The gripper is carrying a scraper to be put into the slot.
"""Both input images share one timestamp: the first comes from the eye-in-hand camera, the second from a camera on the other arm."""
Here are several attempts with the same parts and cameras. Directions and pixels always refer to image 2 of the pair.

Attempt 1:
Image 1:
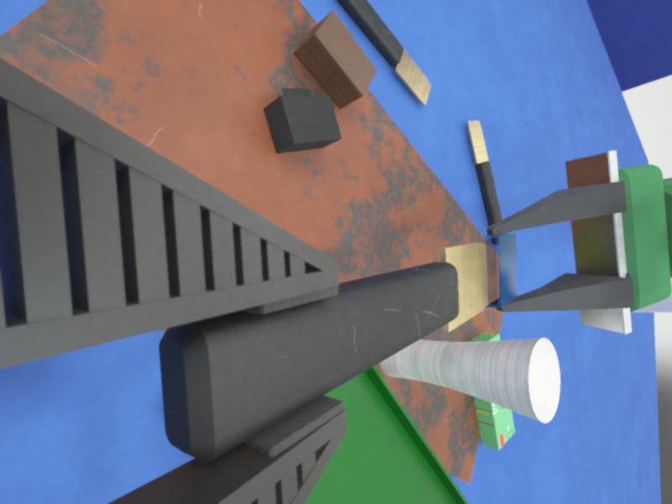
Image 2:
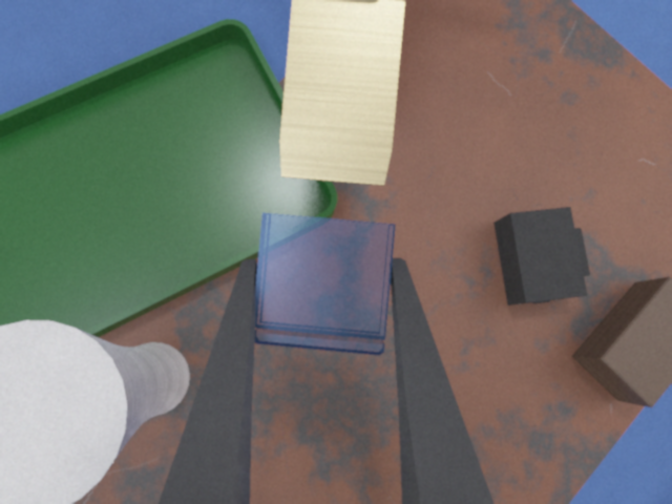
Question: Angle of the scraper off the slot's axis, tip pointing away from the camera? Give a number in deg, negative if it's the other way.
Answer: 0
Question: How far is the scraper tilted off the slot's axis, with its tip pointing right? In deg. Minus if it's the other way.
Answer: 0
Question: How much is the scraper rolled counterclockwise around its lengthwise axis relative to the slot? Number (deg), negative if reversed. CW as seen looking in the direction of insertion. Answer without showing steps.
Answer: 0
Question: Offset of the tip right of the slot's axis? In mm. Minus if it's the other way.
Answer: 0.0
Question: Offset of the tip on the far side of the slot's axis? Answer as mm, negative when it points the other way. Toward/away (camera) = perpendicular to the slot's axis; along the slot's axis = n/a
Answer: 0.0
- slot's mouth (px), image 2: x=329, y=219
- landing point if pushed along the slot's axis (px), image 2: x=329, y=219
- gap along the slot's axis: 8.8 mm

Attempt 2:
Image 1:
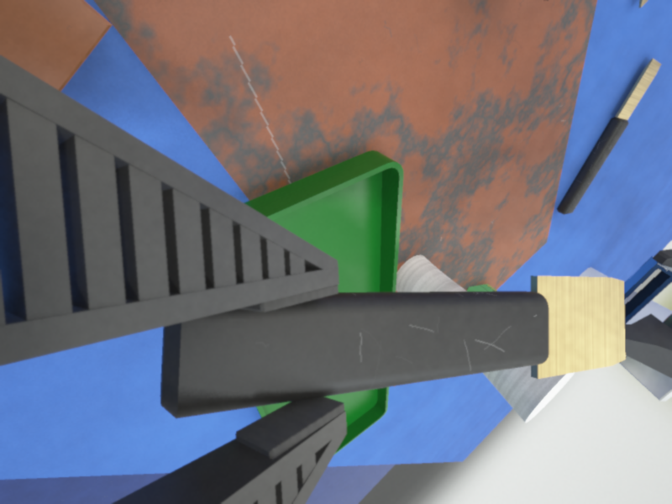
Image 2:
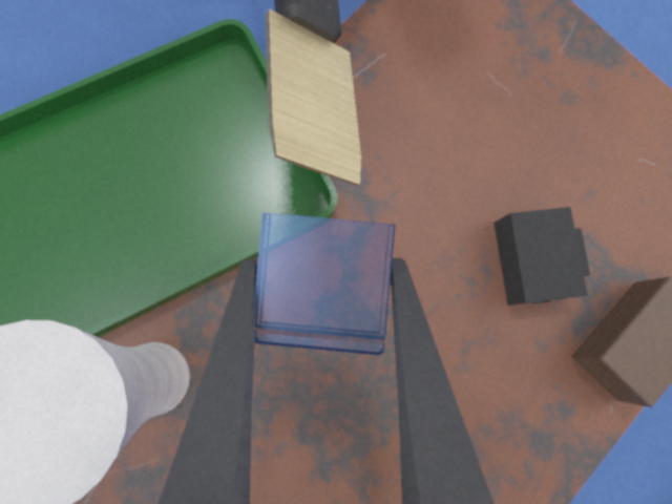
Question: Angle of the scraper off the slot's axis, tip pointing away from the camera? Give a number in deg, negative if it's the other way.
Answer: -24
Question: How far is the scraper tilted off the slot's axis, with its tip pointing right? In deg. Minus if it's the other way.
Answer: +8
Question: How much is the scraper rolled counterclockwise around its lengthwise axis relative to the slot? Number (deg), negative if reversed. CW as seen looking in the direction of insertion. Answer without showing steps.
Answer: +40
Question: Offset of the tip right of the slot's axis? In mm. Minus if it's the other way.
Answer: -3.2
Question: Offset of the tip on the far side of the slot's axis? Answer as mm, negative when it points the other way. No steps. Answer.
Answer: -0.2
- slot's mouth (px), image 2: x=329, y=219
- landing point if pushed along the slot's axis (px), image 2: x=315, y=217
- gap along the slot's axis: 10.7 mm
